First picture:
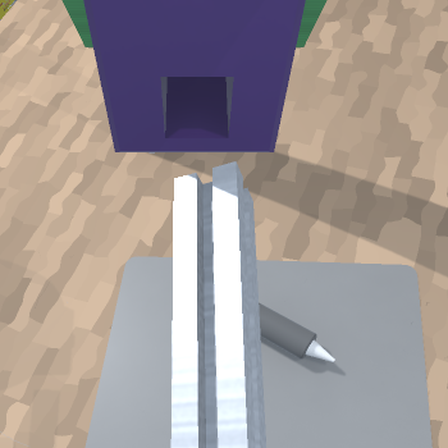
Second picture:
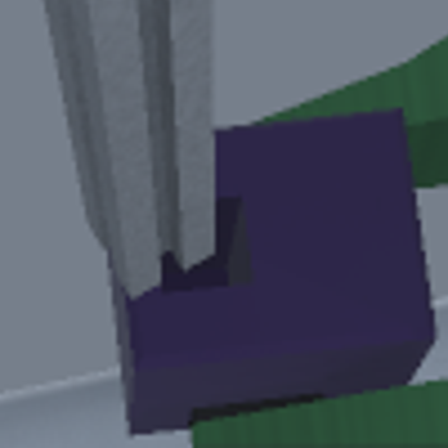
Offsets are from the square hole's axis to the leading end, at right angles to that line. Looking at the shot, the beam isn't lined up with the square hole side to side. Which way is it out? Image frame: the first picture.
Right
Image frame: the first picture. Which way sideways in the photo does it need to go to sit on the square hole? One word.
left
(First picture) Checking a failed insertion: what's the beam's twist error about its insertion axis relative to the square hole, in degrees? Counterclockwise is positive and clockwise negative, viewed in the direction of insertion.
22°
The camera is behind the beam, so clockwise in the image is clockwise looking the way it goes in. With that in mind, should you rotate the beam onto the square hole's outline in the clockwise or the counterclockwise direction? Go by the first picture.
Rotate it in the clockwise direction.
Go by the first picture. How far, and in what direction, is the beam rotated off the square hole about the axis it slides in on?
22 degrees counterclockwise
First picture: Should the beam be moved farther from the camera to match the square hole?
No
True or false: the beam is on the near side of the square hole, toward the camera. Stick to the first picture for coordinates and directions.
False
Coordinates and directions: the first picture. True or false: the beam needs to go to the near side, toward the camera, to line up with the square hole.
True
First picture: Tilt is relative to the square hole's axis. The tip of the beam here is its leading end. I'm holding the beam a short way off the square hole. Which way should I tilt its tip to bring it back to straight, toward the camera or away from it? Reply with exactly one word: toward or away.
away
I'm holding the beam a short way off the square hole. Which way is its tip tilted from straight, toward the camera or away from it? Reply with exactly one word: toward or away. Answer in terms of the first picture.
toward
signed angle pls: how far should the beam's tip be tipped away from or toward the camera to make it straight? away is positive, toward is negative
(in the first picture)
+5°
